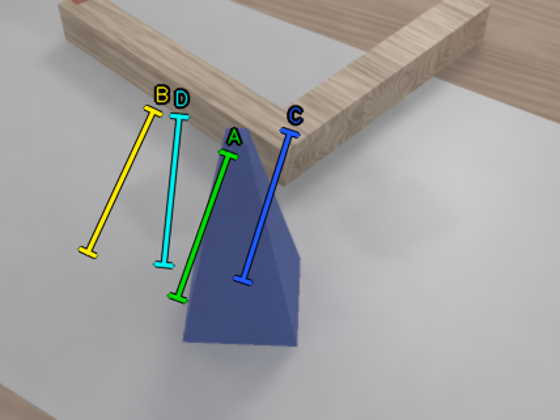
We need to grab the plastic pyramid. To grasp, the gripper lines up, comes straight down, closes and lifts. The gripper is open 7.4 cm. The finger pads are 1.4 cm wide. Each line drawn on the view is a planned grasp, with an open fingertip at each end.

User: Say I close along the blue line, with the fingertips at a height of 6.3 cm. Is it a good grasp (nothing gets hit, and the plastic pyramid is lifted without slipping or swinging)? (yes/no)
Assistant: yes
